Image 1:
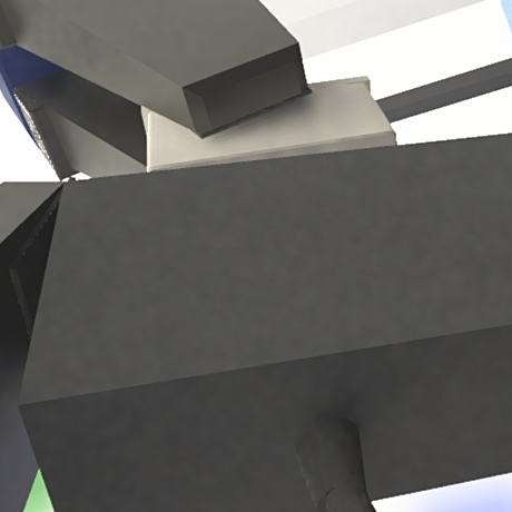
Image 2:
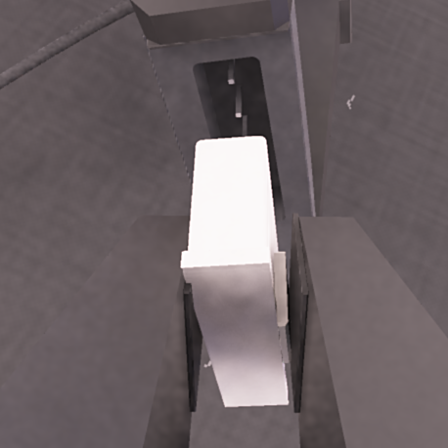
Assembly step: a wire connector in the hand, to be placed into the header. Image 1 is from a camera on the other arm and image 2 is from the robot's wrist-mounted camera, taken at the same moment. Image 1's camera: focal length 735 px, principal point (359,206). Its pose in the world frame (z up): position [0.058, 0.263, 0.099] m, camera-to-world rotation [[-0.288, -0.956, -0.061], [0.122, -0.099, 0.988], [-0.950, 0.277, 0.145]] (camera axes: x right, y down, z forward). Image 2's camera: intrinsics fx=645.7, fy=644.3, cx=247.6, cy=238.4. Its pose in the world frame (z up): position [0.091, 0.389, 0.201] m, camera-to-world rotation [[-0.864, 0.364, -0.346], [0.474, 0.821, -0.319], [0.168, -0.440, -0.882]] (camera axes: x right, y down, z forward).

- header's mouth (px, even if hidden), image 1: (273,228)
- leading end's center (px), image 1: (278,177)
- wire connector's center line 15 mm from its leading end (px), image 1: (264,129)
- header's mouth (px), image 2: (244,152)
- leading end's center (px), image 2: (244,223)
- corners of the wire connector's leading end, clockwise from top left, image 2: (195,139), (265,134), (282,286), (229,289)
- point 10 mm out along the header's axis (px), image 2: (244,202)
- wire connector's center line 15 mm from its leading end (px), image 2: (243,314)
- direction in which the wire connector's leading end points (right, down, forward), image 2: [0.00, -0.79, 0.62]
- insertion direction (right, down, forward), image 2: [0.00, -0.79, 0.62]
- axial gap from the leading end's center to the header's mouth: 11.8 mm
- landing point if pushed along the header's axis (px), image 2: (245,163)
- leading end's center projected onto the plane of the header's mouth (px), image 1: (292,224)
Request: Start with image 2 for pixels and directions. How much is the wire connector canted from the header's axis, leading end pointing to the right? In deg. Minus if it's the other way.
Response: 0.0
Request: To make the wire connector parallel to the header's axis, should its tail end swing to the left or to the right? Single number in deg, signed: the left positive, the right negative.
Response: 0.0
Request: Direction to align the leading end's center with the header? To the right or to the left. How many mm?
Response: left, 0.1 mm
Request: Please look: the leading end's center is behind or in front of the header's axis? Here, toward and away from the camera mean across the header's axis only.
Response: behind
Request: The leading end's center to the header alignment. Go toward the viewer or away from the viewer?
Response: toward
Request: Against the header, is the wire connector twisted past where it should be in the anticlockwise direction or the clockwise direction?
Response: clockwise
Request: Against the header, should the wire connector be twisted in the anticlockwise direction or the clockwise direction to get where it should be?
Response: anticlockwise
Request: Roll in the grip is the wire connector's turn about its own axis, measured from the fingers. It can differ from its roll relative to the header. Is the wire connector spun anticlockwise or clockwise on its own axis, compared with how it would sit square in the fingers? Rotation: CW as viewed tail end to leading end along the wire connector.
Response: anticlockwise
